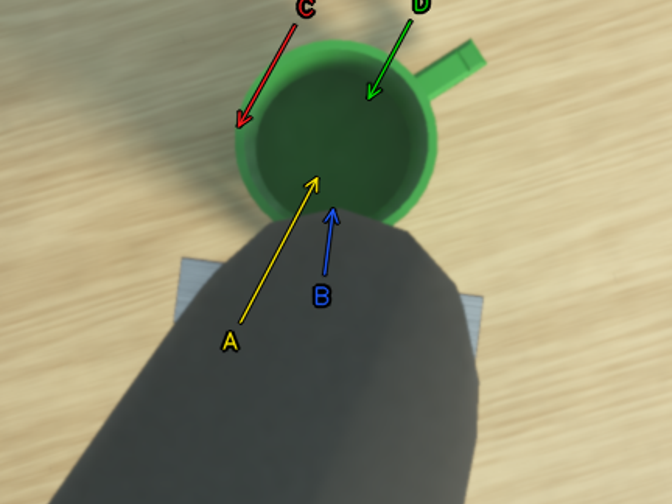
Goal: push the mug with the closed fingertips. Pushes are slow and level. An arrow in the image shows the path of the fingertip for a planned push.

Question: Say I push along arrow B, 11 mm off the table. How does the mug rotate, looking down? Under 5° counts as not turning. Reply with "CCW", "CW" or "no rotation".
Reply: no rotation
